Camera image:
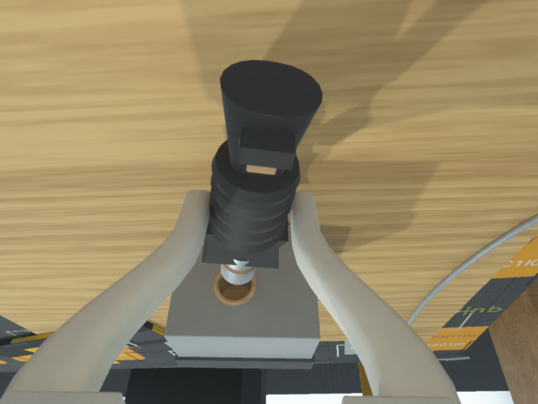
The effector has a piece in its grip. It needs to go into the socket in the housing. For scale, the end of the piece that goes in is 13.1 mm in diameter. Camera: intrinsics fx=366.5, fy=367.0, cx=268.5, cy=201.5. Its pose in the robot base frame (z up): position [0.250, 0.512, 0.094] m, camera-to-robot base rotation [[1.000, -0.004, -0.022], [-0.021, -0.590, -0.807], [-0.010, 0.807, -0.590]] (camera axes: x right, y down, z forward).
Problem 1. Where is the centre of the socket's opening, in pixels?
[234, 283]
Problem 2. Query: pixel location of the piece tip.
[237, 272]
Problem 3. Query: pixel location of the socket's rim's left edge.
[218, 285]
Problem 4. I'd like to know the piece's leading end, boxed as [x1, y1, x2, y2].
[224, 261, 249, 284]
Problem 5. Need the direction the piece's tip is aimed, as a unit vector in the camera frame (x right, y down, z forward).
[-0.16, 0.63, 0.76]
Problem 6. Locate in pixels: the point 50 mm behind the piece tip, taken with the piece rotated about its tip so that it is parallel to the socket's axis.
[228, 193]
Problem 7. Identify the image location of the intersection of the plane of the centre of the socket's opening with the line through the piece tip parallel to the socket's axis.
[238, 285]
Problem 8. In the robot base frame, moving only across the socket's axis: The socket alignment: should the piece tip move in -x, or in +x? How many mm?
-x, 1.6 mm
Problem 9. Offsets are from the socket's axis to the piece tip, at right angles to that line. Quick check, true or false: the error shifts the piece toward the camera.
True
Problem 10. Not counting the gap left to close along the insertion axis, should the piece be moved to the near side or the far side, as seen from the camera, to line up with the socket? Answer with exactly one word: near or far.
far
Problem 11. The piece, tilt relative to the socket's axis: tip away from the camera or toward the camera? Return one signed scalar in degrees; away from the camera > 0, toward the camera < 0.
-2
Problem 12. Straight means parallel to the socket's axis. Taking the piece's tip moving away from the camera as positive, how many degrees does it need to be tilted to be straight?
2°
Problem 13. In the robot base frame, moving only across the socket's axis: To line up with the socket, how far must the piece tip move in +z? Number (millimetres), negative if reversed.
-1.1
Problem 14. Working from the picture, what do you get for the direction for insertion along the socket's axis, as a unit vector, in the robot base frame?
[-0.04, -1.00, 0.00]
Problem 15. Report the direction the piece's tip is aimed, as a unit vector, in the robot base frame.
[-0.18, -0.98, 0.06]
